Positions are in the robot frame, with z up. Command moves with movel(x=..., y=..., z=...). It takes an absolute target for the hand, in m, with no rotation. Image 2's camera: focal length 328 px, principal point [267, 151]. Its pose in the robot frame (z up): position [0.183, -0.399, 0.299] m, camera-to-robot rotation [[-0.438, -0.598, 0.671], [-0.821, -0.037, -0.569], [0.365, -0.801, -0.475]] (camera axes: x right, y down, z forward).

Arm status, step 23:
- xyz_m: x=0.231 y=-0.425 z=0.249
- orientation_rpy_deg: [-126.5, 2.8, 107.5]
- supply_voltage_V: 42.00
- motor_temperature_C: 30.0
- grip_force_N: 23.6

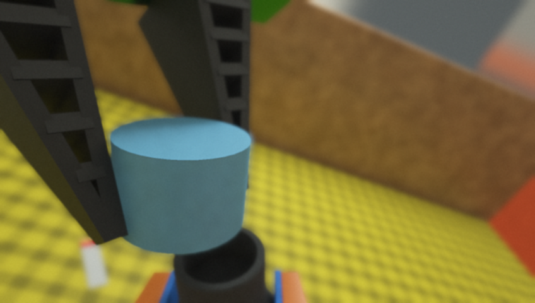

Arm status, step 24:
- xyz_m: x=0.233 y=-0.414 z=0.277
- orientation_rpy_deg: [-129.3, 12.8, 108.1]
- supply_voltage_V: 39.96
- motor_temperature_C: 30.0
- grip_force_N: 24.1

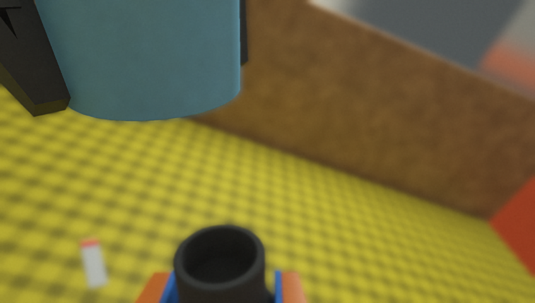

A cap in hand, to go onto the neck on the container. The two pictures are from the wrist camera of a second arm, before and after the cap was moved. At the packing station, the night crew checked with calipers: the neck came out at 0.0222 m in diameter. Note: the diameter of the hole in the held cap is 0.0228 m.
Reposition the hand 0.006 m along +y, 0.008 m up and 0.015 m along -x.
movel(x=0.218, y=-0.408, z=0.285)
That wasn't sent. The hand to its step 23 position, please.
movel(x=0.231, y=-0.425, z=0.249)
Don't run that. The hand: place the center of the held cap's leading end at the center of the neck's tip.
movel(x=0.227, y=-0.435, z=0.240)
